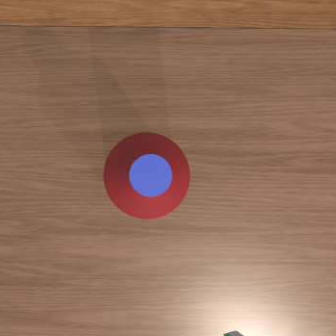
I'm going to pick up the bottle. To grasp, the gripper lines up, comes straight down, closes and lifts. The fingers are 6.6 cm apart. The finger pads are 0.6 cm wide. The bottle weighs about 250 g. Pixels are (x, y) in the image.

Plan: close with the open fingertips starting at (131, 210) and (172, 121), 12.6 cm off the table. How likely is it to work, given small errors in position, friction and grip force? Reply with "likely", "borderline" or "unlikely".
likely
